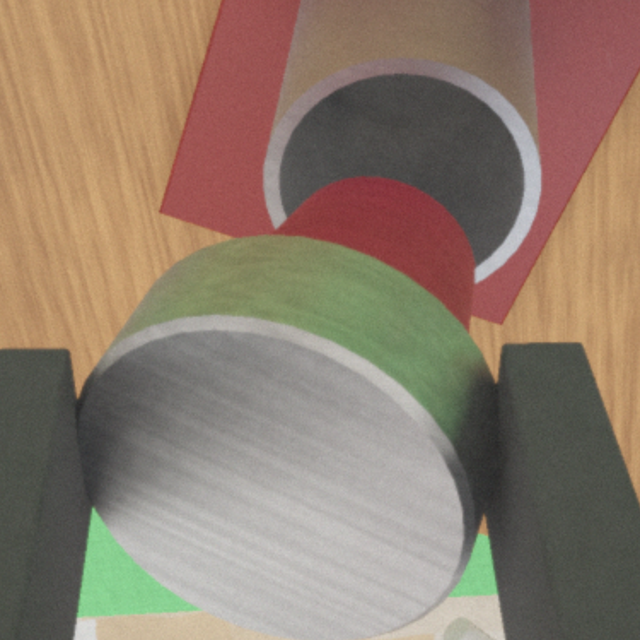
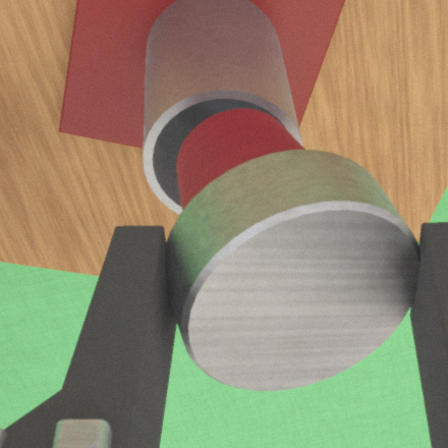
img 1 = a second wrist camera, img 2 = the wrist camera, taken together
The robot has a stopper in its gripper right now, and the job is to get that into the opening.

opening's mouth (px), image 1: (400, 188)

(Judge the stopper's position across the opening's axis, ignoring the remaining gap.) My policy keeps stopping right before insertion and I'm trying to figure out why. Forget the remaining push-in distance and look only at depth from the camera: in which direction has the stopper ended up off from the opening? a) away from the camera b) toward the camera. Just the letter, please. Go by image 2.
b
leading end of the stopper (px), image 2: (234, 161)
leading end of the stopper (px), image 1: (379, 264)
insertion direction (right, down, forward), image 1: [0.10, -0.67, 0.73]
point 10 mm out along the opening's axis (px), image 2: (227, 187)

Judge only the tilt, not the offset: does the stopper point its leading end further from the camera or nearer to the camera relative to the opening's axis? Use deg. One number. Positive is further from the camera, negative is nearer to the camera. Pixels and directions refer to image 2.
-1.4

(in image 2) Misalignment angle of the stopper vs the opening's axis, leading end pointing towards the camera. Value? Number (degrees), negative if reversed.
1.4
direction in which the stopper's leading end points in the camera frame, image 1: [0.31, -0.63, 0.71]
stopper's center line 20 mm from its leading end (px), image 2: (262, 217)
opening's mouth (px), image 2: (224, 161)

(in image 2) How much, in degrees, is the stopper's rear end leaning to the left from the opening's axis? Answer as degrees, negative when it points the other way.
-12.1

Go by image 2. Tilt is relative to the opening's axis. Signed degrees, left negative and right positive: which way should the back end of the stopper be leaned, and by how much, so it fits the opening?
-12.1°
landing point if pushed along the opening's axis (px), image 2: (232, 138)
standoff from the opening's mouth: 9 mm
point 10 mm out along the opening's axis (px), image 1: (397, 229)

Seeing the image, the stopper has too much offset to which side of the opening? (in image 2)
The right

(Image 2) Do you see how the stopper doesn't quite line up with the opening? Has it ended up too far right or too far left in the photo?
It's ended up too far right.
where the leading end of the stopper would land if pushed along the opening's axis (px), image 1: (382, 227)
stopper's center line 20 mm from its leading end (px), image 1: (335, 353)

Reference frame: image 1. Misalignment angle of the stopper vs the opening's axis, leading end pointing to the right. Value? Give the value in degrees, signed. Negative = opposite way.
12.1
